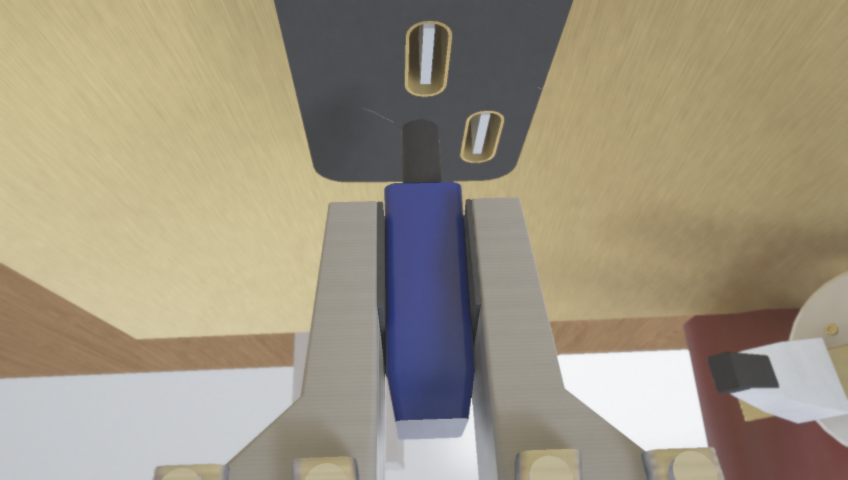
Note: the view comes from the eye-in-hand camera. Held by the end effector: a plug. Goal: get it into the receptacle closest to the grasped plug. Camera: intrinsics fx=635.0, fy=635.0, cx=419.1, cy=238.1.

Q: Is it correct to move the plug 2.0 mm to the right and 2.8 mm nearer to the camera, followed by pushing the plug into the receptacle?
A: Yes. It's already straight, so go ahead.
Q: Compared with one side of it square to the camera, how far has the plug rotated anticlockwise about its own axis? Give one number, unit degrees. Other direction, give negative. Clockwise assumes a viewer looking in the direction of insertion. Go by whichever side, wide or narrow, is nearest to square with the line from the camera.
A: -1.5
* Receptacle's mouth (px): (427, 61)
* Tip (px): (419, 151)
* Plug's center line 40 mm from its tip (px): (429, 383)
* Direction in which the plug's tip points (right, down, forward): [-0.03, -0.90, 0.43]
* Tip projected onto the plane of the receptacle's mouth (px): (416, 72)
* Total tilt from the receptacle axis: 1.9°
